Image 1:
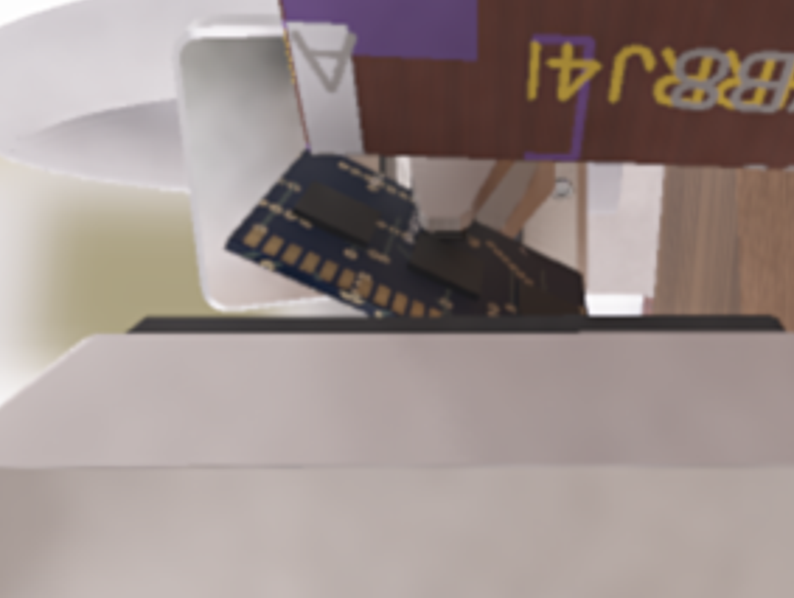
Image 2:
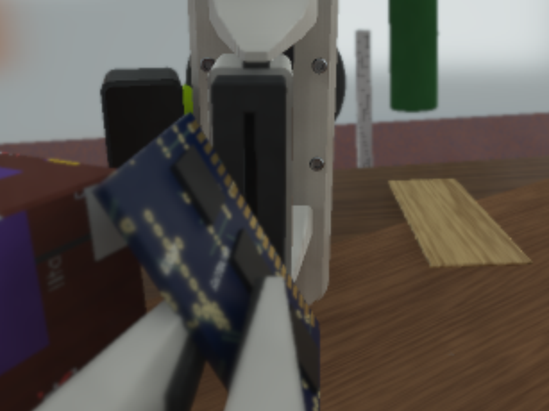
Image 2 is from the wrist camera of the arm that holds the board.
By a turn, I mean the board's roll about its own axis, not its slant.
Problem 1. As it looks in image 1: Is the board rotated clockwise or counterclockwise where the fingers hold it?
clockwise

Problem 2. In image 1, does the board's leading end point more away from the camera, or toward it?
toward

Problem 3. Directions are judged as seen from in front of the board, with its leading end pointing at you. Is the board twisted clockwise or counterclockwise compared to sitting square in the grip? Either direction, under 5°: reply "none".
clockwise
